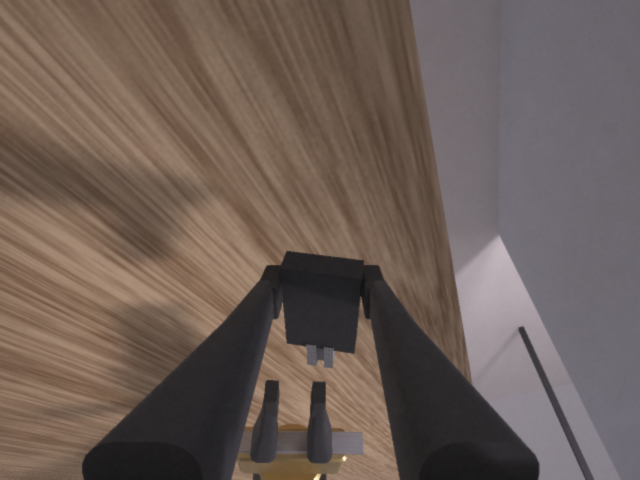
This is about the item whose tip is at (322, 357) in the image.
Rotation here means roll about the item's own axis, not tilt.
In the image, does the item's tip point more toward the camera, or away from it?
Away

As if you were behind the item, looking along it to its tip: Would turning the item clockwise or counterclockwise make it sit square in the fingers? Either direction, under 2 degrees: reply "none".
Counterclockwise

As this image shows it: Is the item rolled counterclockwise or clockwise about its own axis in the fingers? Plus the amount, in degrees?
10 degrees clockwise
